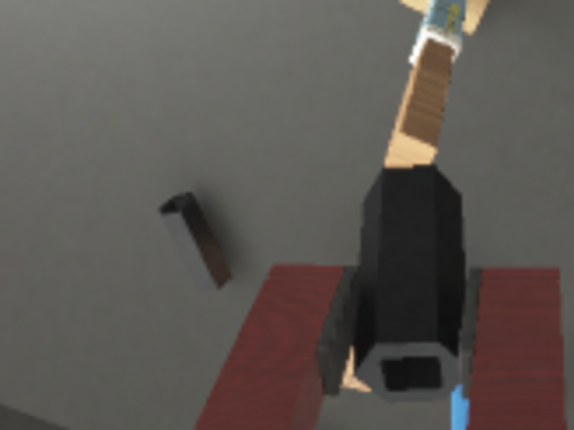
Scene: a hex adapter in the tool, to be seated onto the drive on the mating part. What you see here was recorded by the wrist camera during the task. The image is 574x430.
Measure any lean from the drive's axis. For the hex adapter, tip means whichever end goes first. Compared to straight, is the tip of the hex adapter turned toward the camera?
Yes
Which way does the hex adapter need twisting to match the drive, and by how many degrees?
Clockwise, 27°
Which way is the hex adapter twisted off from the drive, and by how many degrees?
Counterclockwise, 27°
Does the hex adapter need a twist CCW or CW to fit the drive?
It needs a 27° twist CW.
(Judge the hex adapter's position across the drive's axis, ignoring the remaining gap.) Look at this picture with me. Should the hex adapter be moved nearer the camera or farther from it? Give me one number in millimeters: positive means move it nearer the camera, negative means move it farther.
-3.5 mm
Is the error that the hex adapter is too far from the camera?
No
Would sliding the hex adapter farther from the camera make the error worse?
No
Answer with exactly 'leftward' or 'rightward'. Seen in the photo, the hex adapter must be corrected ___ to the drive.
leftward
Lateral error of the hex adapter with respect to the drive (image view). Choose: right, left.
Right
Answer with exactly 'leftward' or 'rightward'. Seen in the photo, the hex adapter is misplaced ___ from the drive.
rightward
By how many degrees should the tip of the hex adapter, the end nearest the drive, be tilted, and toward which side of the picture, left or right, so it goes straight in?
8° to the right
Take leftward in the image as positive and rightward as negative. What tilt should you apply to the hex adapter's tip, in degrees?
-8°
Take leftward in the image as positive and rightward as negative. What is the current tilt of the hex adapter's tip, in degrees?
8°
